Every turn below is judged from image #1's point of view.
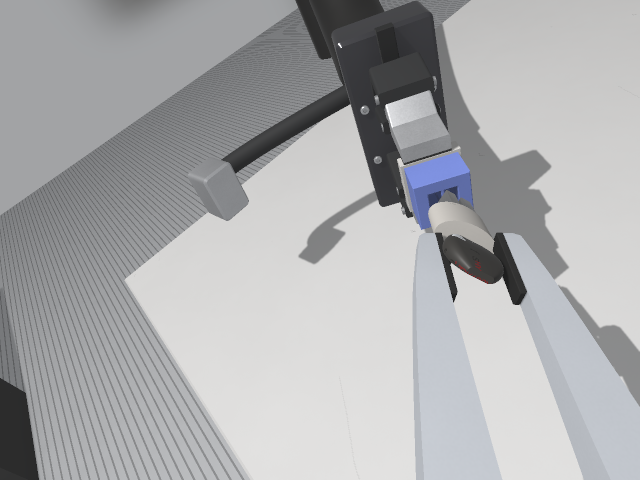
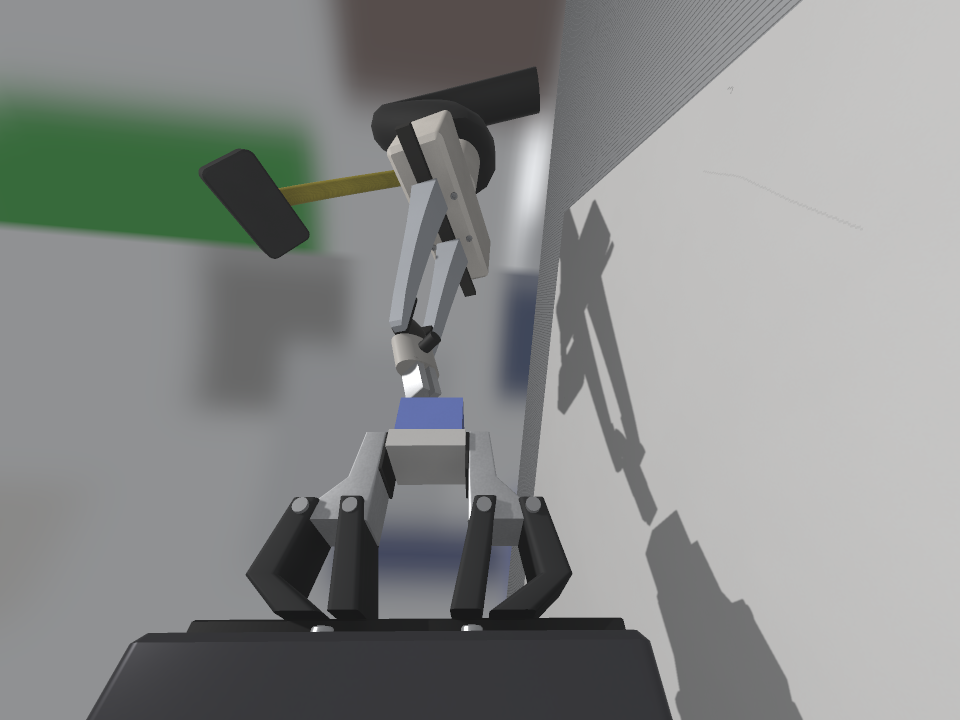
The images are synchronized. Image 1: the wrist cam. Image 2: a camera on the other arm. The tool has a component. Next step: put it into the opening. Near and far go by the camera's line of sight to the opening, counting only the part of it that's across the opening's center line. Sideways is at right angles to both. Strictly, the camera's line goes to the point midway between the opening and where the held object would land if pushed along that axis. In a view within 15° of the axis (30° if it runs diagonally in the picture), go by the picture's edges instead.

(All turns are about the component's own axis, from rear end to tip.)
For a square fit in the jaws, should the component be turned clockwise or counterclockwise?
counterclockwise
